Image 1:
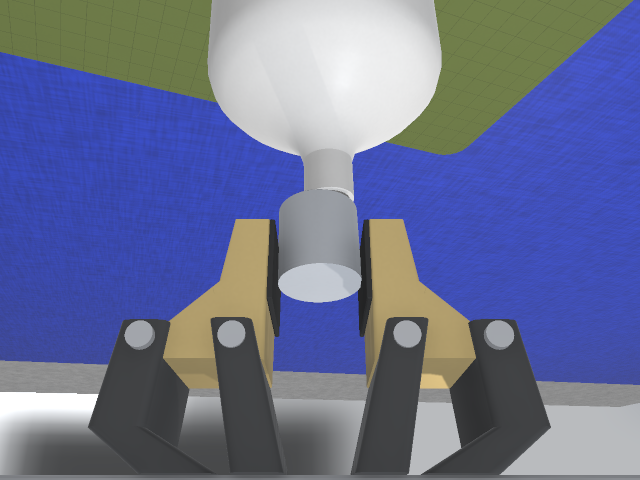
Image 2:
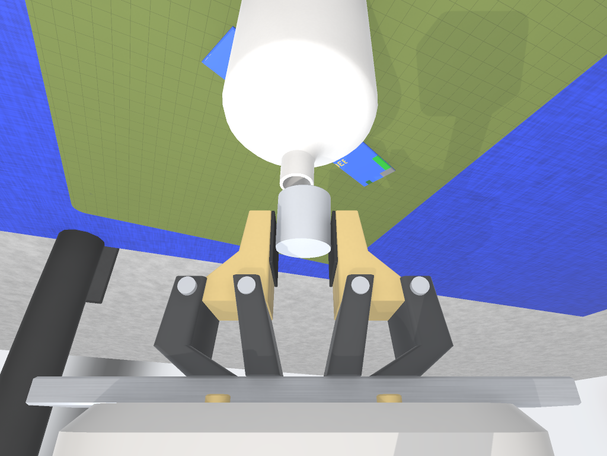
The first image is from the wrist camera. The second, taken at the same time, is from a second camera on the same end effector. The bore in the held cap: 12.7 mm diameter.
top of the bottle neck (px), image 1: (329, 200)
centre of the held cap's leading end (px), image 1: (317, 211)
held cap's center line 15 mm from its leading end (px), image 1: (319, 272)
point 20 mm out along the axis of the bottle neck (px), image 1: (332, 285)
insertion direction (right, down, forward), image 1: [-0.03, -0.91, 0.41]
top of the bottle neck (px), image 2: (296, 184)
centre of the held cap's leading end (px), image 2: (304, 197)
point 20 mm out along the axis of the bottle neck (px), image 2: (294, 239)
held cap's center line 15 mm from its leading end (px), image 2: (303, 241)
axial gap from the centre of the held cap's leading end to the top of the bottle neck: 3.7 mm
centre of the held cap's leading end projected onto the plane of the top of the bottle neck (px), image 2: (304, 188)
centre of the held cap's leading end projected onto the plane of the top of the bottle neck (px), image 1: (317, 196)
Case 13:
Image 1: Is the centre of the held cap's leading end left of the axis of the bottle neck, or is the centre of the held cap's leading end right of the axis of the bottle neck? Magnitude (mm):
left, 2.5 mm
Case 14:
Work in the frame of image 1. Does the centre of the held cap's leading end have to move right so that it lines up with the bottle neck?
yes
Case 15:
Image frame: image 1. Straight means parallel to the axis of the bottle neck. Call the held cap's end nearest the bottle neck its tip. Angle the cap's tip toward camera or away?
toward
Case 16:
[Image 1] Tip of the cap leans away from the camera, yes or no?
Yes
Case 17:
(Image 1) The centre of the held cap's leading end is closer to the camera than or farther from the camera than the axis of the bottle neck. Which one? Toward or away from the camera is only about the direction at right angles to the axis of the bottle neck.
closer
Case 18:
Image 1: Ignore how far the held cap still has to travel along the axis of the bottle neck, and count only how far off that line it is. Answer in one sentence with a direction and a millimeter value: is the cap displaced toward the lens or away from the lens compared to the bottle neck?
It is displaced 1.7 mm toward the lens.
